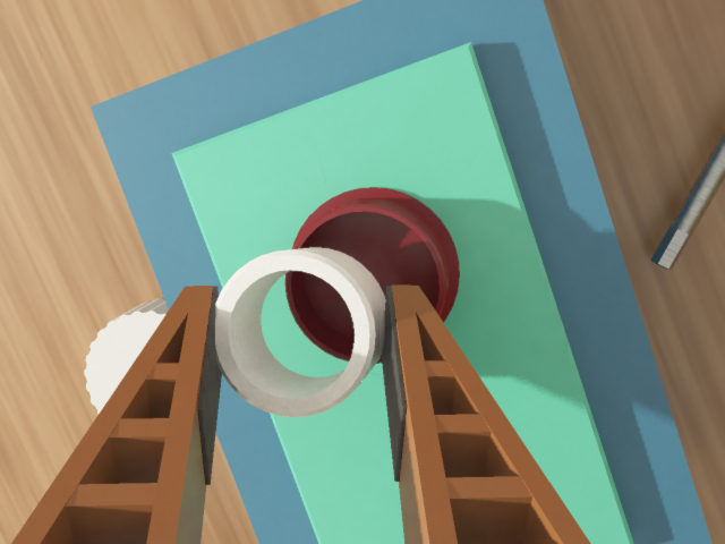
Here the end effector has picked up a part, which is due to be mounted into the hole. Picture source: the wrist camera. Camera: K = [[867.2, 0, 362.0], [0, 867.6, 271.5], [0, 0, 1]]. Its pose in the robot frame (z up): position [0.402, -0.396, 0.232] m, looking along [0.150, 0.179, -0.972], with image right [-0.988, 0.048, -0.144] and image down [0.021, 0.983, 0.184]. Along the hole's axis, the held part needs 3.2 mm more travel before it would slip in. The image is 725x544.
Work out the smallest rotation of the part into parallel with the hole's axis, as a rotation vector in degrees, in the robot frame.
[-8, 0, 0]
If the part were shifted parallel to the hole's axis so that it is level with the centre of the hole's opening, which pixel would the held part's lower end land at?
x=319, y=317
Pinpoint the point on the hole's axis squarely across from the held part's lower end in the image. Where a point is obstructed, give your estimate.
x=361, y=289
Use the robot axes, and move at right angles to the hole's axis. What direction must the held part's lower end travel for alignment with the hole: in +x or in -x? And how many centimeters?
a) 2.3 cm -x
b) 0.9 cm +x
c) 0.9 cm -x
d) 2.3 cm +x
c
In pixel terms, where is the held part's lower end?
x=315, y=321
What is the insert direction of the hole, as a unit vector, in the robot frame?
[0.00, 0.00, -1.00]
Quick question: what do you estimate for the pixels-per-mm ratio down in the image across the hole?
5.3
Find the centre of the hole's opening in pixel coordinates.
x=364, y=286
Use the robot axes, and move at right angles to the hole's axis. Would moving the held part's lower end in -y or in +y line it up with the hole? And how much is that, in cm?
-y, 0.6 cm
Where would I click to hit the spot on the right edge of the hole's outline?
x=439, y=288
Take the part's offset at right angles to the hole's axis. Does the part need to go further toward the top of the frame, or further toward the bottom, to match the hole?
Further toward the top
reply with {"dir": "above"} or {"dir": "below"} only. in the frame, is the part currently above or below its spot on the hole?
{"dir": "below"}
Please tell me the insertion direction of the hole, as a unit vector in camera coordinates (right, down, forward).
[0.14, -0.18, 0.97]
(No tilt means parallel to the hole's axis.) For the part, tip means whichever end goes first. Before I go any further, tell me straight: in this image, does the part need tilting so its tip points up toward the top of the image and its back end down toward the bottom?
Yes
